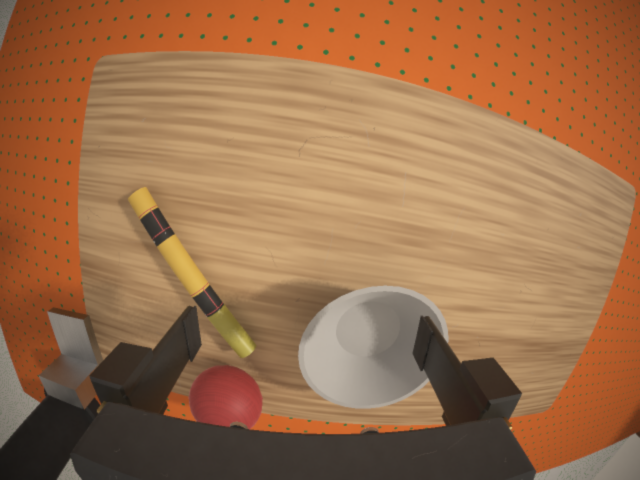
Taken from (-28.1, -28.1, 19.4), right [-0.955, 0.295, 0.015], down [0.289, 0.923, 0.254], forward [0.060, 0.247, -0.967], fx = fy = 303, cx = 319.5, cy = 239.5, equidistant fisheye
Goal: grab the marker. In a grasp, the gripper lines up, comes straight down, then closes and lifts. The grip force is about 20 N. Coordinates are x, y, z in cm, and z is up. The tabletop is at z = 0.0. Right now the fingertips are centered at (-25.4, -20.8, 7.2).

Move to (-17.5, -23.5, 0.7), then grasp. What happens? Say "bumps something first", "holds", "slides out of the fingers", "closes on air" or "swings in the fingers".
holds

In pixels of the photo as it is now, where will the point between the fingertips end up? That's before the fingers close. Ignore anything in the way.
(191, 276)

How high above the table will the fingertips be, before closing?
0.7 cm
